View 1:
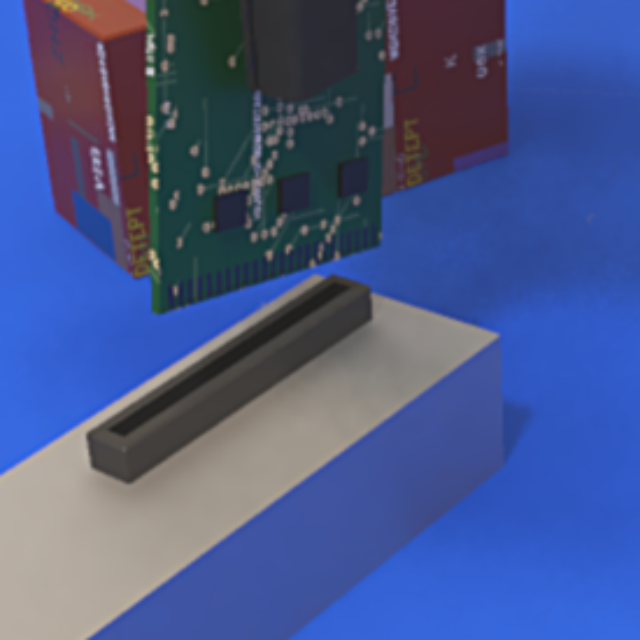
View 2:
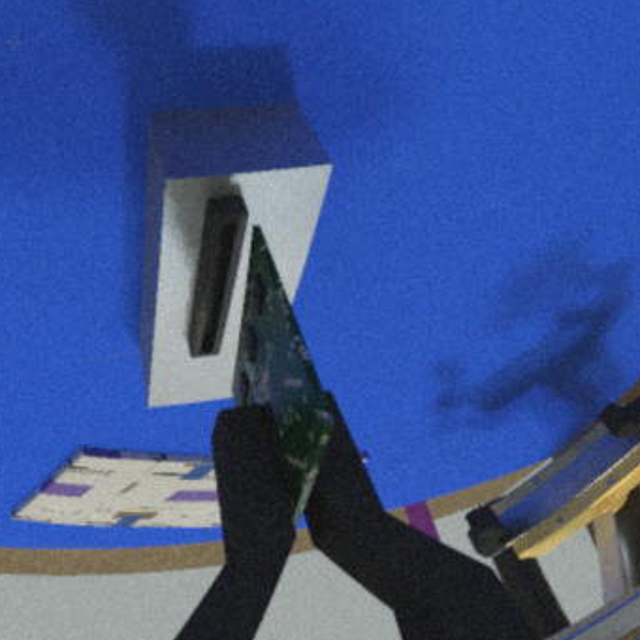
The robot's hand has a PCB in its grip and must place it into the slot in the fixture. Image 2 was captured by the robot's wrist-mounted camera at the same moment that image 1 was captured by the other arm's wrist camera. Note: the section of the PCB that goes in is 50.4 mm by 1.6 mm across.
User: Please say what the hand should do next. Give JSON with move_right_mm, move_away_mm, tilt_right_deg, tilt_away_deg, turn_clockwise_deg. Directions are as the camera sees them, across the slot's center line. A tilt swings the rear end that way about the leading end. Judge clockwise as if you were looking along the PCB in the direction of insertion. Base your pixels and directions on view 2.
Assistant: {"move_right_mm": -5.0, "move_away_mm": 5.1, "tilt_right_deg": 1, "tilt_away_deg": 13, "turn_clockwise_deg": 0}
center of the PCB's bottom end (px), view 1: (272, 278)
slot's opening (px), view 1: (234, 355)
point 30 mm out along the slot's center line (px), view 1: (216, 175)
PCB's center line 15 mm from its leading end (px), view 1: (272, 179)
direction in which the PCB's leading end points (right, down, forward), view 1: [0.00, 0.94, 0.34]
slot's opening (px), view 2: (217, 296)
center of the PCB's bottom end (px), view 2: (244, 316)
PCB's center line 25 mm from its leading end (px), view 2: (267, 397)
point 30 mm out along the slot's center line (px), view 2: (245, 402)
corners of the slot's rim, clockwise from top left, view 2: (222, 223), (238, 221), (212, 352), (199, 353)
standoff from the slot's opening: 11.2 mm
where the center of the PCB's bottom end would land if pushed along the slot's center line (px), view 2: (233, 278)
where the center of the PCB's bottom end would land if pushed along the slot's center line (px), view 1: (278, 343)

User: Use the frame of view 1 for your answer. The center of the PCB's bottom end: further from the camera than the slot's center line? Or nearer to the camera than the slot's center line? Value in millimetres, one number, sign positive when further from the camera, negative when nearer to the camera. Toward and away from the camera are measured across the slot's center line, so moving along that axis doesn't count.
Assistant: 2.3

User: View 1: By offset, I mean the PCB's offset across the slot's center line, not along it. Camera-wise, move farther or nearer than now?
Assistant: Nearer

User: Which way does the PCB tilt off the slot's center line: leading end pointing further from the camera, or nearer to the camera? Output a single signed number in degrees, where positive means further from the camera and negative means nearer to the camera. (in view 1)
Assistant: -12

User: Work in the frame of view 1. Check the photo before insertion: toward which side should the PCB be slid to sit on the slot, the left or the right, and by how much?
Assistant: The left, 6.8 mm

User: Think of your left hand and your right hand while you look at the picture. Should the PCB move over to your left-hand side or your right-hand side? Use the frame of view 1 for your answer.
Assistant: It should move over to the left-hand side.
